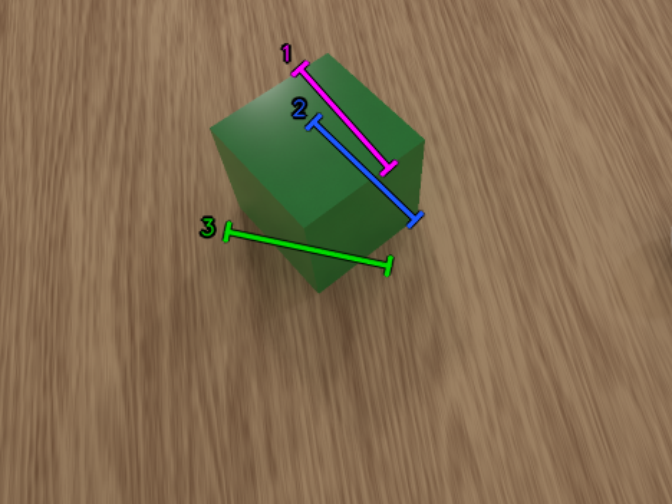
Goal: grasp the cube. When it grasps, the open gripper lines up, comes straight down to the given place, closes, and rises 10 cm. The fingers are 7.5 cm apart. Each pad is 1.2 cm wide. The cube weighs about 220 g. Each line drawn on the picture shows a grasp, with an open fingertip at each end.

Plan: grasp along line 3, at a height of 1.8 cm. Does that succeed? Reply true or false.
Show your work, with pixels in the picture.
Open fingertips: (227, 231) and (388, 265)
Way in: clear.
The fingers overlap it by 4.5 cm from their tips.
They meet a corner or a slope.
That's too steep for friction to hold.
Answer: false
